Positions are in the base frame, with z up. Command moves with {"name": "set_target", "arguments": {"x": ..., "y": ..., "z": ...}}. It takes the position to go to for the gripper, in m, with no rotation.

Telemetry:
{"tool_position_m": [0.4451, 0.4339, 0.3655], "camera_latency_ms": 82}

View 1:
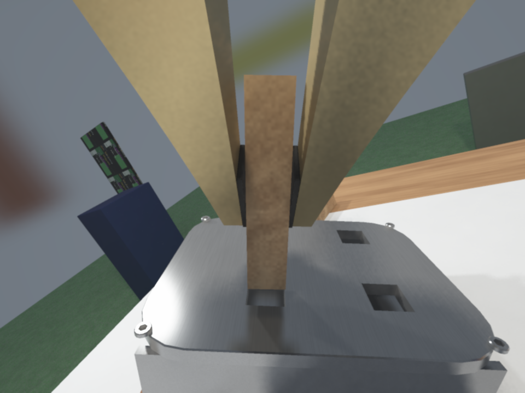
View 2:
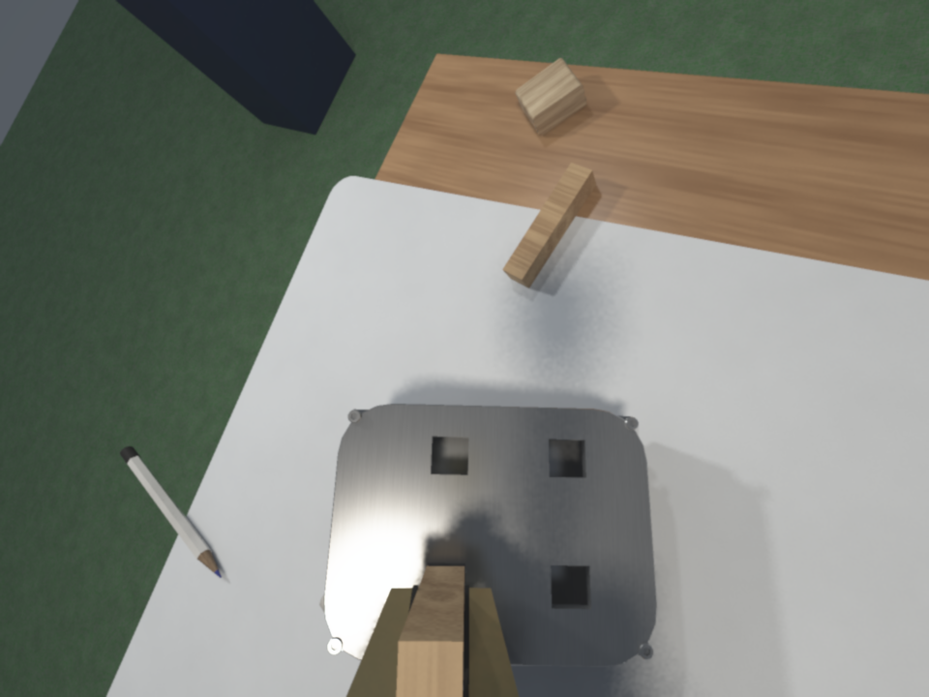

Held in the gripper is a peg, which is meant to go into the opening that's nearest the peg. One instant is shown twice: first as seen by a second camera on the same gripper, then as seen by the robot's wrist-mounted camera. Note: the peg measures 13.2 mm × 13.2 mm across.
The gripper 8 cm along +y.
{"name": "set_target", "arguments": {"x": 0.4451, "y": 0.5139, "z": 0.3655}}

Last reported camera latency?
82 ms
